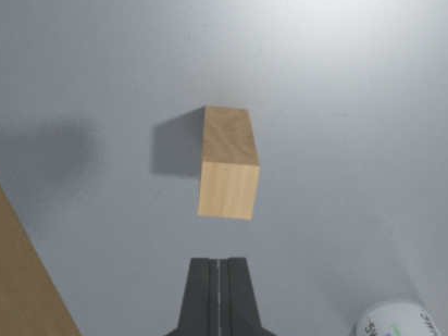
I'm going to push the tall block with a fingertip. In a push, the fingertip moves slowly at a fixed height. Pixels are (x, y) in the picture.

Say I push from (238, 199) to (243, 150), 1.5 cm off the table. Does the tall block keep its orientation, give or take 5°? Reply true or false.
false
